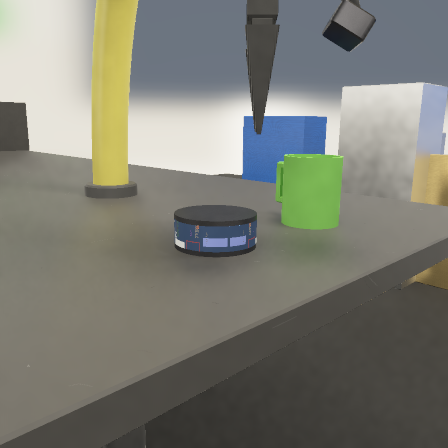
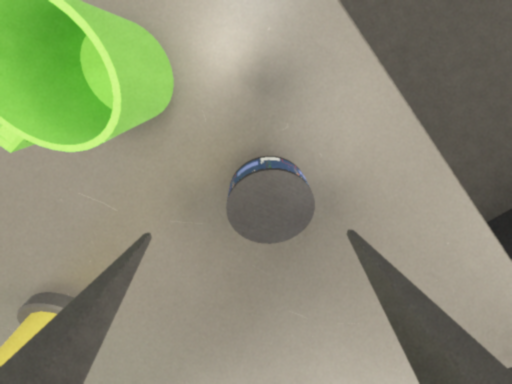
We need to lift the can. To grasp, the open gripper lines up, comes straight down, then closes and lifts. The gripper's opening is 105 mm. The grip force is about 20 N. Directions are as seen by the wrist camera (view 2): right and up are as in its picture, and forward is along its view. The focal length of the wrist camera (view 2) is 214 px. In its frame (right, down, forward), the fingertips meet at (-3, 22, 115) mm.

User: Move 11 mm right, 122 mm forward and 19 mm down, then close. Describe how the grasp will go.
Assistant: It slips out as the fingers close.
